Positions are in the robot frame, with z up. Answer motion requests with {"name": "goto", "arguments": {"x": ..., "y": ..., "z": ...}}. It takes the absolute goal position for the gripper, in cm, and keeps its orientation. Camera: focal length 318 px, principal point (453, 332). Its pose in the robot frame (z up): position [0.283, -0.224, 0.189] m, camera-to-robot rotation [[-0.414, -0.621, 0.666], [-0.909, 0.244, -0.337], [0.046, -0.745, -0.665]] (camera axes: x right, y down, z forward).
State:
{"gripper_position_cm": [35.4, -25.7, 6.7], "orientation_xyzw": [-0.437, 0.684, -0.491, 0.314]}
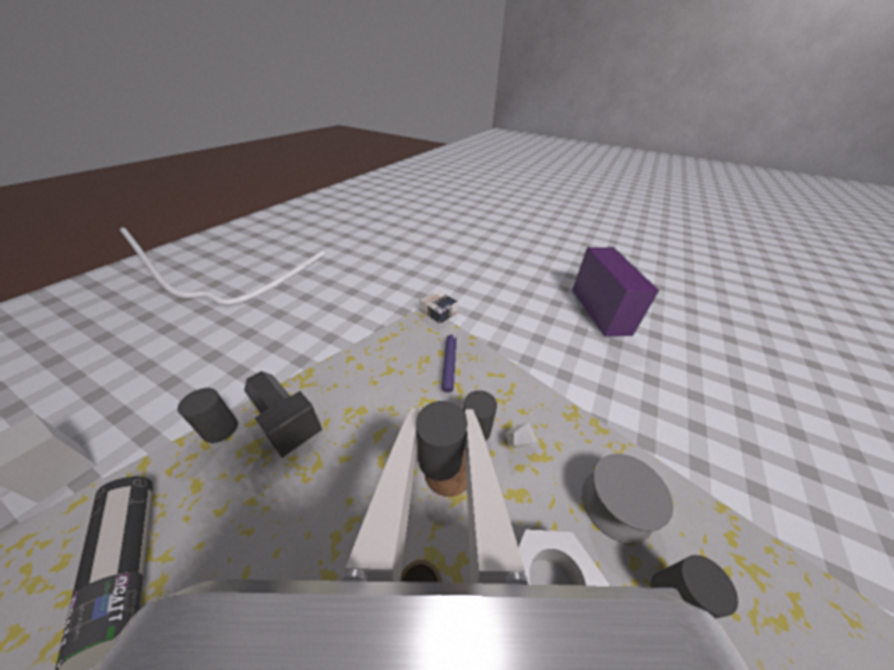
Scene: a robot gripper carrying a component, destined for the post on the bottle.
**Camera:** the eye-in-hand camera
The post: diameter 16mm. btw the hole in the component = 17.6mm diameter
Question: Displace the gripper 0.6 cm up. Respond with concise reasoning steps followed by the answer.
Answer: Now at [35.4, -25.7, 6.7]
Move by [0.0, 0.0, 0.6]
x: 35.4 + 0.0 = 35.4
y: -25.7 + 0.0 = -25.7
z: 6.7 + 0.6 = 7.3
=> {"name": "goto", "arguments": {"x": 35.4, "y": -25.7, "z": 7.3}}
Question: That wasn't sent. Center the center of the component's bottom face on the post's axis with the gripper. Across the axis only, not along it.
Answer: {"name": "goto", "arguments": {"x": 31.5, "y": -23.3, "z": 6.7}}
